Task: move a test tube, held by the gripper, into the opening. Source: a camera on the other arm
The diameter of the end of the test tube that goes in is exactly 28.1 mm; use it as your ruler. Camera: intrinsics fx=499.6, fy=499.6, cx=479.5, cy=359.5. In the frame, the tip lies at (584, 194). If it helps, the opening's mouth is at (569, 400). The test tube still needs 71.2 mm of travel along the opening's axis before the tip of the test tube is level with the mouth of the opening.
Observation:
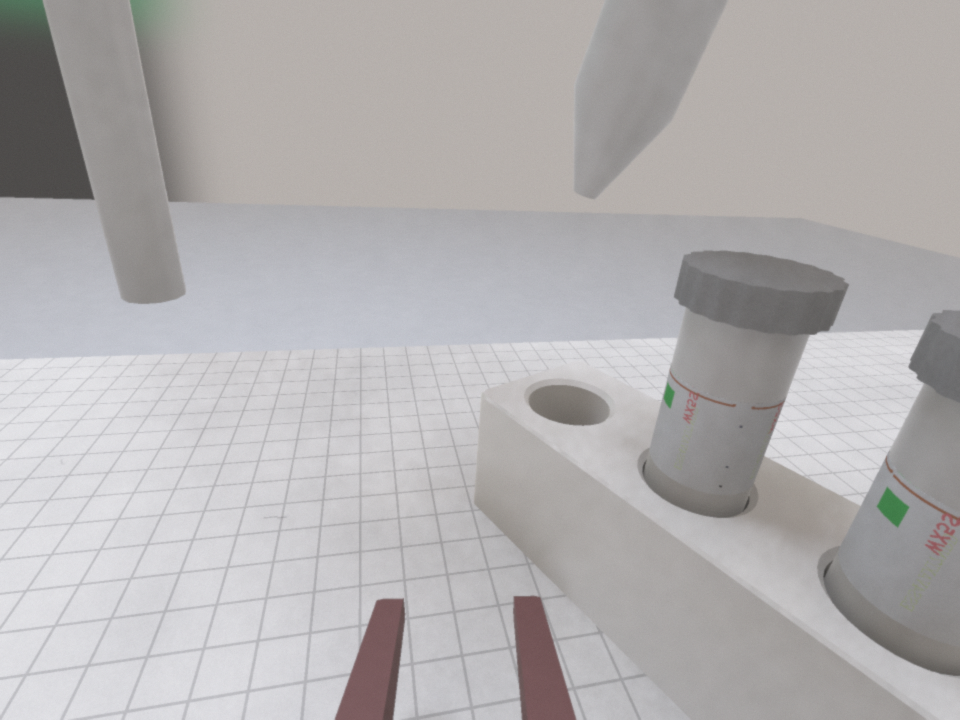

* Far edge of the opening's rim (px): (571, 381)
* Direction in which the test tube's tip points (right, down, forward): [-0.30, 0.81, 0.50]
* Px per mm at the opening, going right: 2.8
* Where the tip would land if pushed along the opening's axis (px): (554, 402)
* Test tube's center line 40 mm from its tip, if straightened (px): (607, 34)
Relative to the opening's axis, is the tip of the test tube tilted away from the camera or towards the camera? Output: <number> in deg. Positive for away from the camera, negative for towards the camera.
2
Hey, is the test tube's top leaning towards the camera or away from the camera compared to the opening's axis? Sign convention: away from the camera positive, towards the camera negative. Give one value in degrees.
-2
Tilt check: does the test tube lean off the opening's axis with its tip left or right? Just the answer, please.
Left
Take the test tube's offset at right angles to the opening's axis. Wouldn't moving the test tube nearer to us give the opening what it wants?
No
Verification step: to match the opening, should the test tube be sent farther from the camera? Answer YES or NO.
YES
